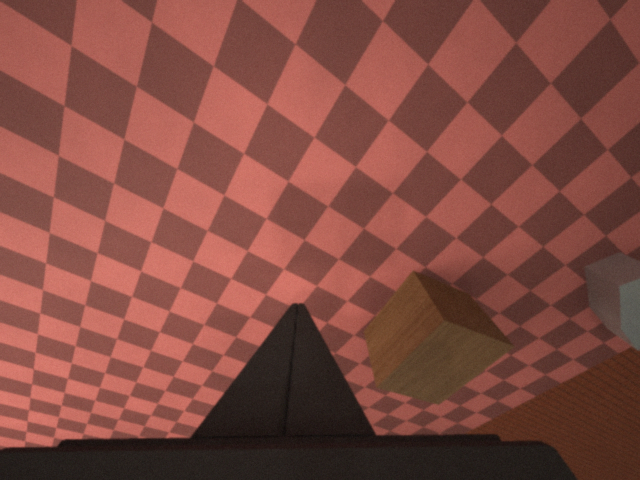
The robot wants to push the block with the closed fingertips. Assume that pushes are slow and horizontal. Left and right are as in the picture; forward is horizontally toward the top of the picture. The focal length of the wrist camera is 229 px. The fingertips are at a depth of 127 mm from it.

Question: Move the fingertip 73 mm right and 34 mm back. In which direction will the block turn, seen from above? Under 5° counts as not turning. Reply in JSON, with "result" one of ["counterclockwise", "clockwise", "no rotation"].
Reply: {"result": "no rotation"}

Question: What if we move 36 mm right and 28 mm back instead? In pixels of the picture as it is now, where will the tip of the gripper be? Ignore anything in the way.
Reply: [359, 339]

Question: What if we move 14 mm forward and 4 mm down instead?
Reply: [297, 280]

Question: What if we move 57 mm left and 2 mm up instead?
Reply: [193, 309]

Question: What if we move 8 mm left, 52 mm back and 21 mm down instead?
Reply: [292, 337]
